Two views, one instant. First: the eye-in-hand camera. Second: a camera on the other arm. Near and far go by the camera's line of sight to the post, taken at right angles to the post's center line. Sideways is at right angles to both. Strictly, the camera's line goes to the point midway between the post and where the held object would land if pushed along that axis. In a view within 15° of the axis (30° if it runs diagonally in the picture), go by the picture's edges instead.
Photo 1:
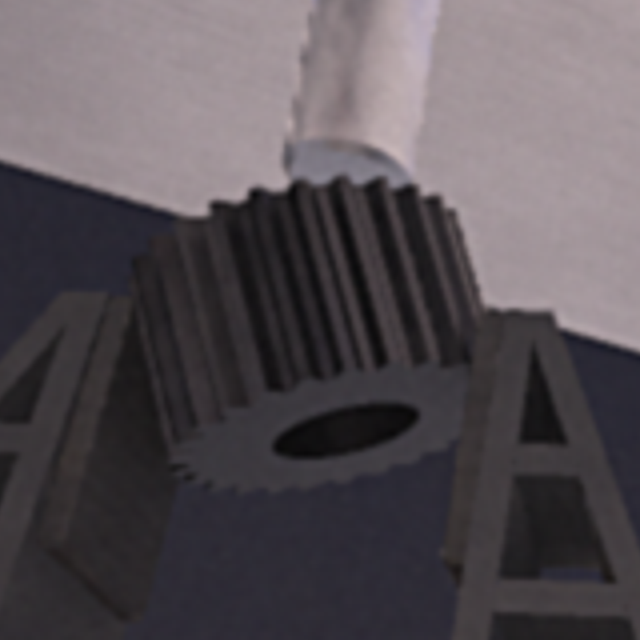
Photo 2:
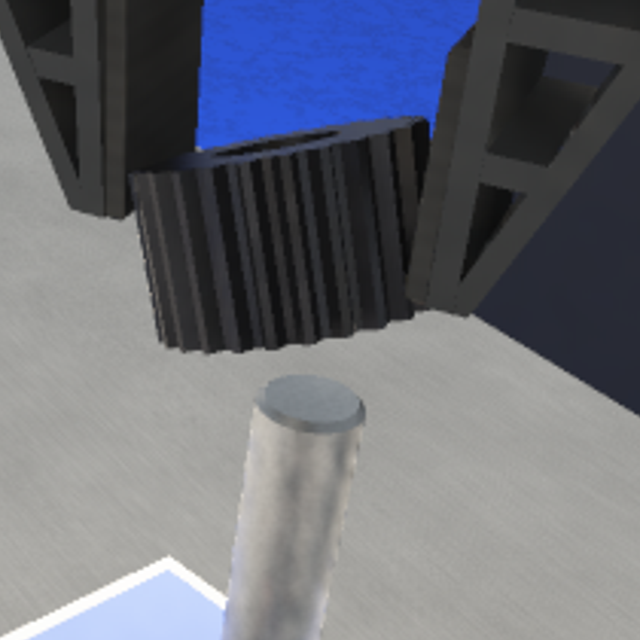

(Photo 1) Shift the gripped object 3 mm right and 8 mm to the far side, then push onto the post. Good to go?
No. Tilt the gripped object's tail end 22 degrees left, pivoting on its leading end. Then make that move, and push it straight on.
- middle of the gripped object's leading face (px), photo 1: (301, 259)
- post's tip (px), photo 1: (346, 182)
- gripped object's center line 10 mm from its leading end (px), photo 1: (329, 364)
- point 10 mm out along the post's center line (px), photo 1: (330, 274)
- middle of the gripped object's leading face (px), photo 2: (299, 314)
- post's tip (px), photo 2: (311, 397)
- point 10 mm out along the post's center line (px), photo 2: (326, 313)
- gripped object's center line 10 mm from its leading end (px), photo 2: (285, 211)
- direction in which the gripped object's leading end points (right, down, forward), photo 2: [0.18, 0.92, 0.35]
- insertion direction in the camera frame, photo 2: [-0.08, 0.80, 0.59]
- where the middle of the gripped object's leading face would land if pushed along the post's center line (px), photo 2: (281, 430)
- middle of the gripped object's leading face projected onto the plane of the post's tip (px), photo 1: (323, 130)

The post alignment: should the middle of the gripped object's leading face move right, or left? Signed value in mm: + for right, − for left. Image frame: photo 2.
3

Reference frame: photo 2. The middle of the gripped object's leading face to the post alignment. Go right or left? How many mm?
3 mm right
